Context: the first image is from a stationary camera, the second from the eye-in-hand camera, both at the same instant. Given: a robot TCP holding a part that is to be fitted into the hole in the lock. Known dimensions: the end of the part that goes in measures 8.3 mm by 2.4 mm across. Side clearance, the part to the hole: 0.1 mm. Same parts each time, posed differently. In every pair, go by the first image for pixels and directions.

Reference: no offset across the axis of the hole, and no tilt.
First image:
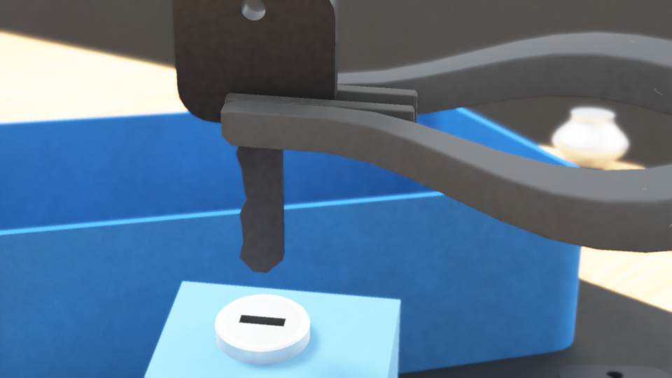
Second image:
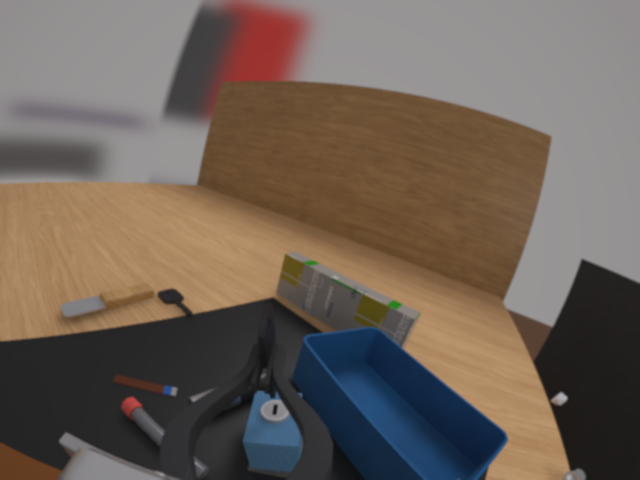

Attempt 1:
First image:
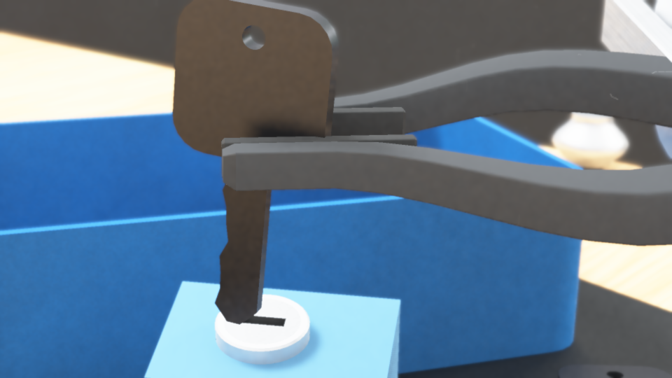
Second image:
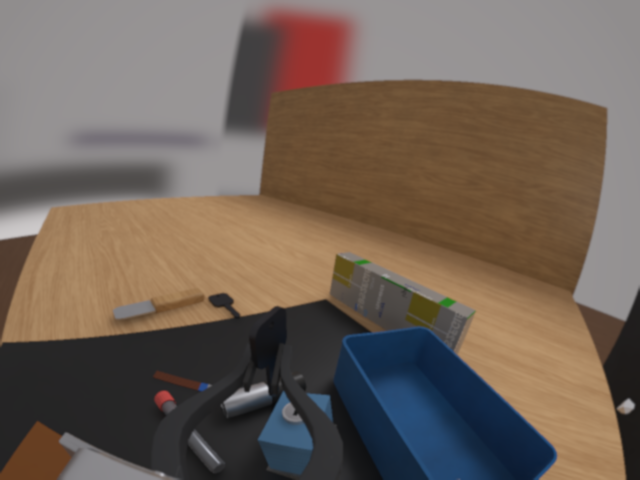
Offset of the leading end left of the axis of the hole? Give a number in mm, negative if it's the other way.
4.8
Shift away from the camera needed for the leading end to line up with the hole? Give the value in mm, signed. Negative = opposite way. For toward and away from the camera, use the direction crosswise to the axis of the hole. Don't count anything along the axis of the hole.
12.3
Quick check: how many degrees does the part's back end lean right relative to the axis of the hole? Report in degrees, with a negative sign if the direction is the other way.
6
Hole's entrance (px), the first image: (262, 320)
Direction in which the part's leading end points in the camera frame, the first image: [-0.09, 0.92, 0.38]
